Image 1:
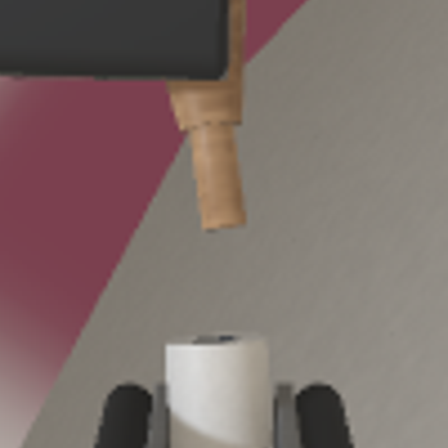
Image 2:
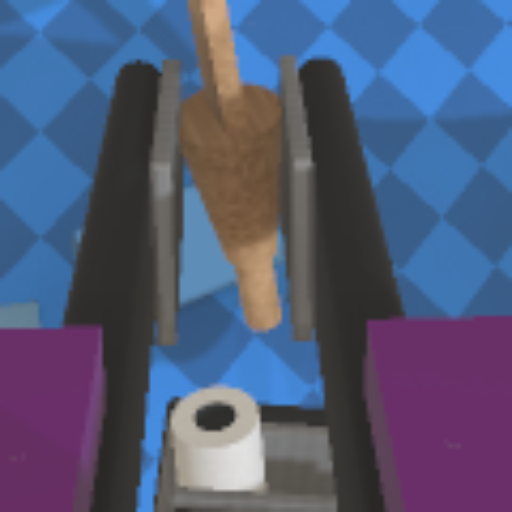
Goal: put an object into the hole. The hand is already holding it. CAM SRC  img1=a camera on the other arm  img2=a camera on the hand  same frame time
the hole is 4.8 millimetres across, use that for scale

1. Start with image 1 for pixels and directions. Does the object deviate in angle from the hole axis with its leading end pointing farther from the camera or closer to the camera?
closer

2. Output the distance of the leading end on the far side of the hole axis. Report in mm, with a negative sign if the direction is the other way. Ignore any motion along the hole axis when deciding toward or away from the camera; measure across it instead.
-6.6

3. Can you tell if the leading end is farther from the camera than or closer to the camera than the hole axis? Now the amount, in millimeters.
closer, 6.6 mm
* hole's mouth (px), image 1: (216, 339)
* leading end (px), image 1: (225, 227)
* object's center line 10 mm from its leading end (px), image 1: (210, 123)
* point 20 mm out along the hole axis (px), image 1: (205, 137)
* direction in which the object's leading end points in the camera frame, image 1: [0.13, 0.99, -0.09]
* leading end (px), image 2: (263, 318)
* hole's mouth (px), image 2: (215, 416)
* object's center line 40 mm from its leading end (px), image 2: (207, 8)
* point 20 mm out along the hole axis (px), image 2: (199, 265)
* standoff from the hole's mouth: 11.2 mm
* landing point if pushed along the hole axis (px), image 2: (270, 400)
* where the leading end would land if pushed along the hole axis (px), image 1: (231, 346)

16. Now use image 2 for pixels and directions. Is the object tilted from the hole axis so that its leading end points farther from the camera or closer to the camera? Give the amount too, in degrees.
farther, 5°

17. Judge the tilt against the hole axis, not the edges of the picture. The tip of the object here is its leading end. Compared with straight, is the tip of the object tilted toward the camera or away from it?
The tip is tilted 5° away from the camera.
